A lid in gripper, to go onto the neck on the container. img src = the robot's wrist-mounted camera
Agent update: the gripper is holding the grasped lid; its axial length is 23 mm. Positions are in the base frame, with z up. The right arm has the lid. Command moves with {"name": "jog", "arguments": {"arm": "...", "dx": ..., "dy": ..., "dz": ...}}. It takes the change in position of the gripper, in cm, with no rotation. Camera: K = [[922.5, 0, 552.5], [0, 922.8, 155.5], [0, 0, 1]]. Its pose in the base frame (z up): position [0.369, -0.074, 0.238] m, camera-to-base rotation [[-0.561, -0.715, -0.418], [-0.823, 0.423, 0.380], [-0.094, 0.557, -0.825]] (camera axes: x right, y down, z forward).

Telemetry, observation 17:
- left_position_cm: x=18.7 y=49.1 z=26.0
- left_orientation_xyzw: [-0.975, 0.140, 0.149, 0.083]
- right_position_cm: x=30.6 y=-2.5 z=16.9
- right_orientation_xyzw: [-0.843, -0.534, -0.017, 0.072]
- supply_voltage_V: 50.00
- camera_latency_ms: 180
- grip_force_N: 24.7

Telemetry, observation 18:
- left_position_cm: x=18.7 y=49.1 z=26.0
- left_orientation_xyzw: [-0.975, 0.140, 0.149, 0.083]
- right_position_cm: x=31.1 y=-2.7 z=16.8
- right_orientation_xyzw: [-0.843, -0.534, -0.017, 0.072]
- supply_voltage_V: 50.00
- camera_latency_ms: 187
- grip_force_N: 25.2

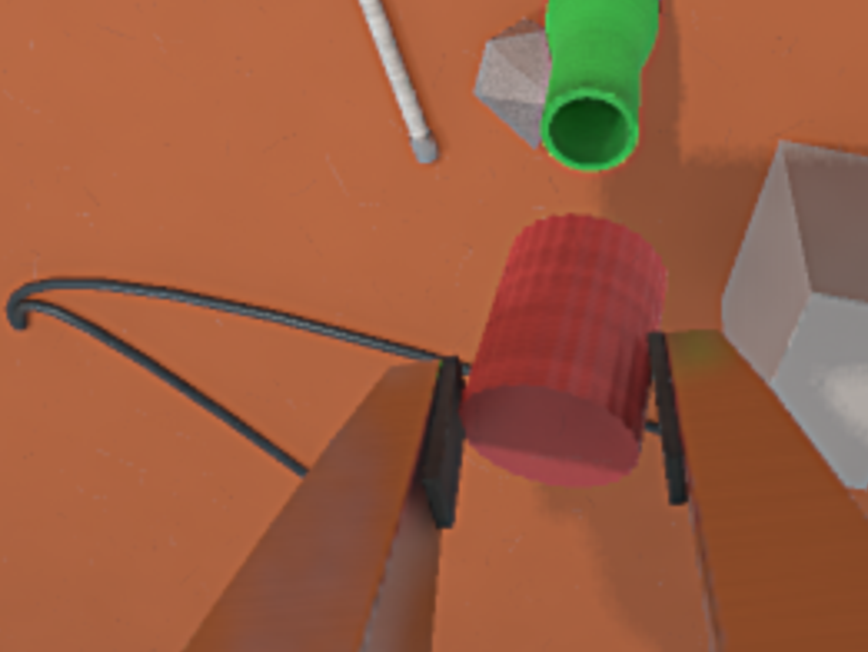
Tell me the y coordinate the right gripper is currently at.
-2.7 cm
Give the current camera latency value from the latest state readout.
187 ms
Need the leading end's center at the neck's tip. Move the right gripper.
{"name": "jog", "arguments": {"arm": "right", "dx": 0.1, "dy": 0.1, "dz": -3.0}}
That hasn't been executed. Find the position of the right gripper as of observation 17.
x=30.6 y=-2.5 z=16.9
